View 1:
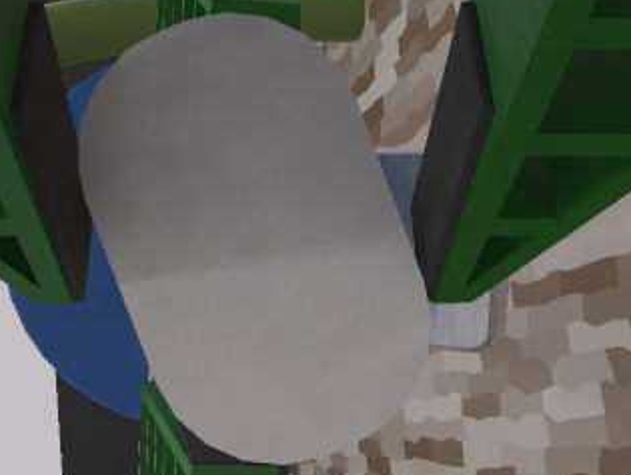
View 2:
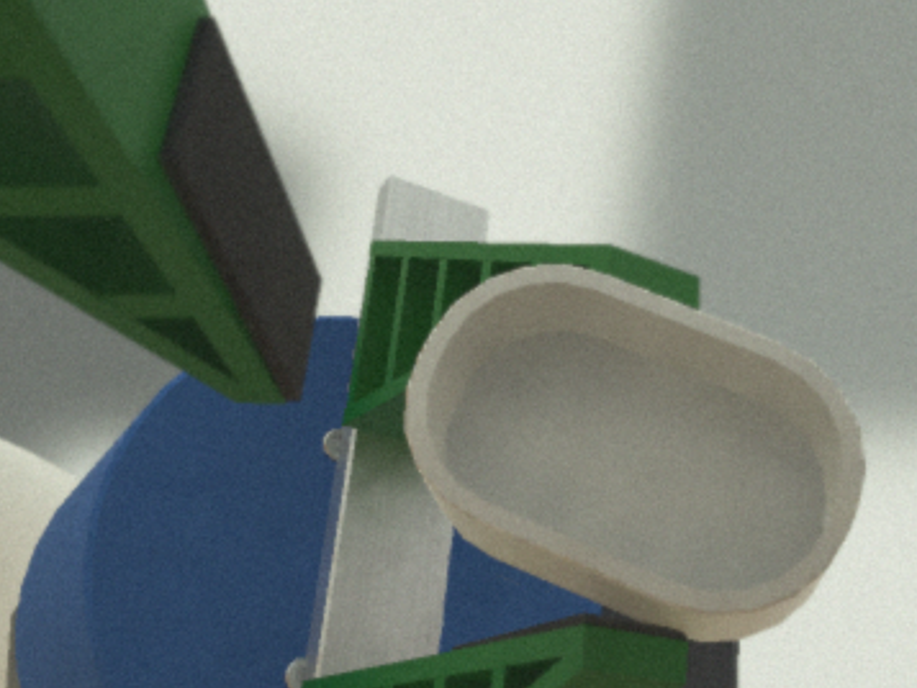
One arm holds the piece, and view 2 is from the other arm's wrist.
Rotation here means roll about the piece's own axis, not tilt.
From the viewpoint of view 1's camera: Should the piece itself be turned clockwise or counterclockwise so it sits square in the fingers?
Clockwise

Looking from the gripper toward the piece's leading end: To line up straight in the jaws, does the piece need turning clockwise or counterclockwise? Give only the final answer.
Clockwise

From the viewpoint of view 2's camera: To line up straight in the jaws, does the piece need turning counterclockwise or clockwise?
Counterclockwise

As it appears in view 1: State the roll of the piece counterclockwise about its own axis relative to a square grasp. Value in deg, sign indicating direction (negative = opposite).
21
